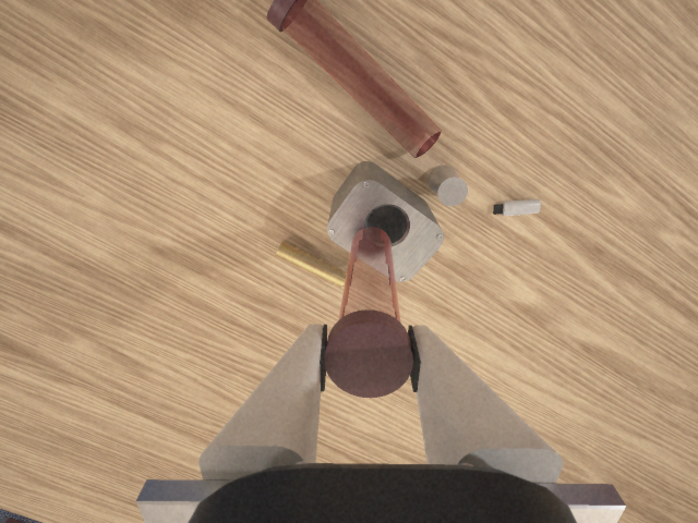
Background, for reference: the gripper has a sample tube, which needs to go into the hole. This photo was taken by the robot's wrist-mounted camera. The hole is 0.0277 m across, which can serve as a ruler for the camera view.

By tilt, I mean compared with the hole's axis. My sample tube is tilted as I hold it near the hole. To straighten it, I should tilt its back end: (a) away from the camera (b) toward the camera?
a
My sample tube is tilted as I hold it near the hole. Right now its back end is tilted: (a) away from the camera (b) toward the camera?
b
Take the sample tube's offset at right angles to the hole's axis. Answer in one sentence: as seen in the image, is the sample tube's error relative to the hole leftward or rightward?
Its error is leftward.
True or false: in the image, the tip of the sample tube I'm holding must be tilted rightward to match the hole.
False
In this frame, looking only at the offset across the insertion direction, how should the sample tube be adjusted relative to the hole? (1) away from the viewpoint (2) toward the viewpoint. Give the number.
2
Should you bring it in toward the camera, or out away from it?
In toward the camera
